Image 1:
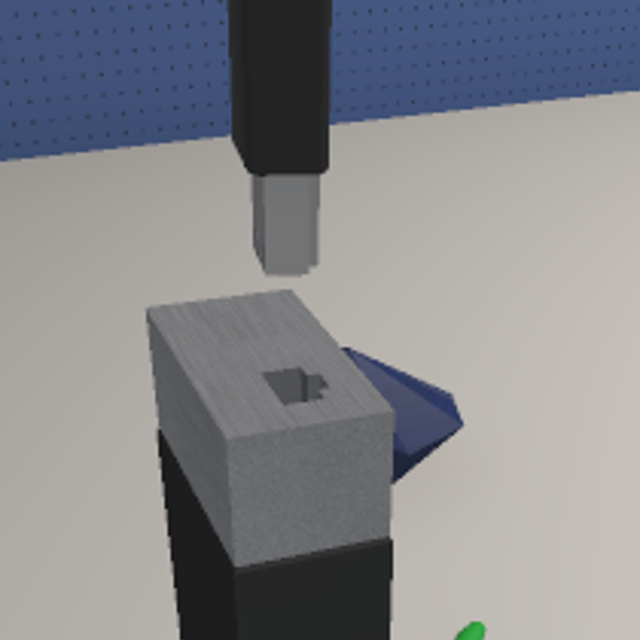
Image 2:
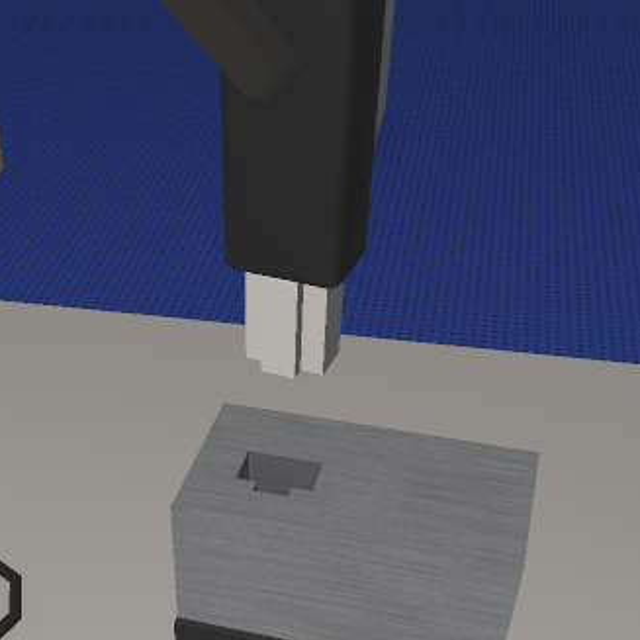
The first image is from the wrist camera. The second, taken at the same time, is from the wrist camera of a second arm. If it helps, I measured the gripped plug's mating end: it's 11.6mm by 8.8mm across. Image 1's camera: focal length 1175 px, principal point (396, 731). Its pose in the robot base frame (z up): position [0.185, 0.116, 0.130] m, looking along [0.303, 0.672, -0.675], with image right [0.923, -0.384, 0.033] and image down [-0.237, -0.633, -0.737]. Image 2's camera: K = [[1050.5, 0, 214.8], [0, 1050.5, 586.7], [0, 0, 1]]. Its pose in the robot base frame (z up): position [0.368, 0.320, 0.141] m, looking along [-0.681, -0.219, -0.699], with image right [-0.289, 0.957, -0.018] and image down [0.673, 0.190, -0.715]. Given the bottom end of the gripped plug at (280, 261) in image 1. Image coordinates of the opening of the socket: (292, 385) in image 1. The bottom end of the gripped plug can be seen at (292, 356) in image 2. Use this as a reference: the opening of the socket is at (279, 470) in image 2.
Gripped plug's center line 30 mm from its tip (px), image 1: (278, 42)
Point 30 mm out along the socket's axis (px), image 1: (286, 197)
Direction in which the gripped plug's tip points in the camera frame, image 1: [-0.06, 0.74, 0.67]
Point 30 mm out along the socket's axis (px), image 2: (285, 295)
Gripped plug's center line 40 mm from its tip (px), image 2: (301, 59)
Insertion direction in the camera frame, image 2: [0.02, 0.72, 0.70]
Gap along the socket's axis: 20 mm
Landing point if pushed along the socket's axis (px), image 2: (288, 468)
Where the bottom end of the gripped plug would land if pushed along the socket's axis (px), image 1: (284, 383)
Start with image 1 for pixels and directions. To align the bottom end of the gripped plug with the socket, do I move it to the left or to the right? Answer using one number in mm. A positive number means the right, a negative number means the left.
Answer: +1
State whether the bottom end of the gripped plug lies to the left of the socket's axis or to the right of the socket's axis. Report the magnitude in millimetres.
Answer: Left, 1 mm
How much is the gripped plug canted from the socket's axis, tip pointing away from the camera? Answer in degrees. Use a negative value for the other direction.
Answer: 0
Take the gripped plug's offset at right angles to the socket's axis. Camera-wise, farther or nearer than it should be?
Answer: Farther
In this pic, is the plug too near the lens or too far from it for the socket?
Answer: Too far
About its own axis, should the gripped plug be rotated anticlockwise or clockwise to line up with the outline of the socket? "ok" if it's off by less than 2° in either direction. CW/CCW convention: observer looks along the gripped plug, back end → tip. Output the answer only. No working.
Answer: Anticlockwise
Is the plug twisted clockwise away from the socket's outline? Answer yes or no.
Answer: Yes
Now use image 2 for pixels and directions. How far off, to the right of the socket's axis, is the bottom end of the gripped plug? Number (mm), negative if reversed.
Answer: +1
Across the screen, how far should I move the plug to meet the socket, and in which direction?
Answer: 1 mm to the left
